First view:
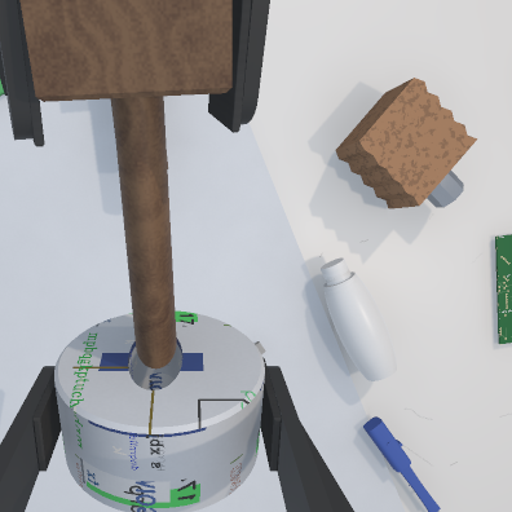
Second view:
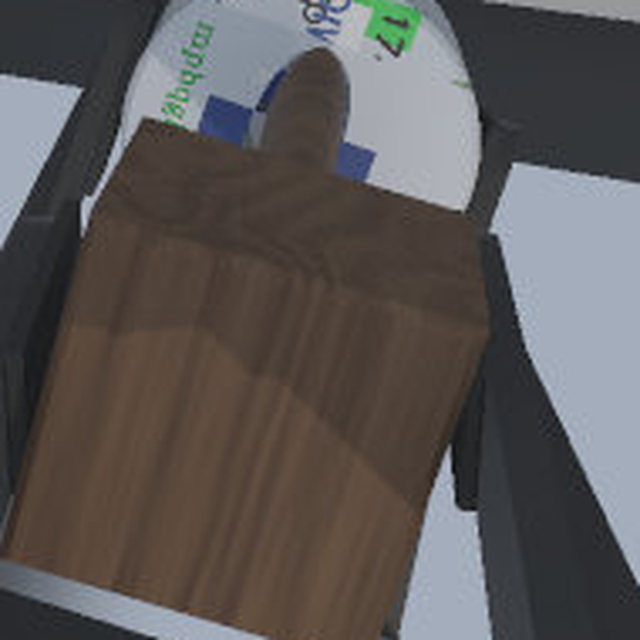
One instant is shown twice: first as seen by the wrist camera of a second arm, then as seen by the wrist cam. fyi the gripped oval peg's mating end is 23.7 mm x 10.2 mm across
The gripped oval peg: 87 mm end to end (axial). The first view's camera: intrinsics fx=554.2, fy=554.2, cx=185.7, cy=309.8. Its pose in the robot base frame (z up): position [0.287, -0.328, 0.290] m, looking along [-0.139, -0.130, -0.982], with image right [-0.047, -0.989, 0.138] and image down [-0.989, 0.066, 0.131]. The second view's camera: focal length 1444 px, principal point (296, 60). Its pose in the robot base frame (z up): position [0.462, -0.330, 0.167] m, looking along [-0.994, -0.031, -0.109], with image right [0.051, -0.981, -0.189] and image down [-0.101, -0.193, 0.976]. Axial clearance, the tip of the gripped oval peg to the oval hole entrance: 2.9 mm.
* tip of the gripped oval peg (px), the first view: (156, 340)
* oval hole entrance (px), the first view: (155, 356)
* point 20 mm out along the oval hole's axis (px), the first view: (153, 284)
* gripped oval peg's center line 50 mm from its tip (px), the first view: (140, 137)
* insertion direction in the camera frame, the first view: [0.00, 0.87, 0.49]
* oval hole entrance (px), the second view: (294, 136)
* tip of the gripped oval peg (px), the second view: (301, 126)
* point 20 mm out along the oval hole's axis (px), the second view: (290, 186)
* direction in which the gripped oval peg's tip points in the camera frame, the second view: [0.07, -0.26, 0.96]
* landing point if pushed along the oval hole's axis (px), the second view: (301, 119)
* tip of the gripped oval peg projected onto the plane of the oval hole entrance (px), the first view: (156, 350)

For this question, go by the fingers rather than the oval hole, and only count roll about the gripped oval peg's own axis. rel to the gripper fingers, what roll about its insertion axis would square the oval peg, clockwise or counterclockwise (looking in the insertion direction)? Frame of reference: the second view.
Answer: counterclockwise

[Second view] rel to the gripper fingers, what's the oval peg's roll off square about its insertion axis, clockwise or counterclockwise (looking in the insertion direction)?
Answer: clockwise

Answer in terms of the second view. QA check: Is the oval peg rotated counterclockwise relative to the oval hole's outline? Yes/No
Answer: Yes

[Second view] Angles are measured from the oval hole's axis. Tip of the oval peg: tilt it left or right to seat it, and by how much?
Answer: Left by 2.2°

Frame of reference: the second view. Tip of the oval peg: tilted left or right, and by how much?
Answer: Right by 2.2°

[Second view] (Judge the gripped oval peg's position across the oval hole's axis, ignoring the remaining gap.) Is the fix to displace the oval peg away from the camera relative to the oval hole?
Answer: Yes

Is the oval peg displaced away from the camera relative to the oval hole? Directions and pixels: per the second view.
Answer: No

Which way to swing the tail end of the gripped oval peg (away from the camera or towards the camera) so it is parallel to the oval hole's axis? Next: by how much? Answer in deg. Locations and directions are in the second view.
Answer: towards, 0.2°

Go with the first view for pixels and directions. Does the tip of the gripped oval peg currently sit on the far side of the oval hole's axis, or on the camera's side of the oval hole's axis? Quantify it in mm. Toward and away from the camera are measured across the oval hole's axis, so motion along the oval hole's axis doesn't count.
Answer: far side, 3 mm
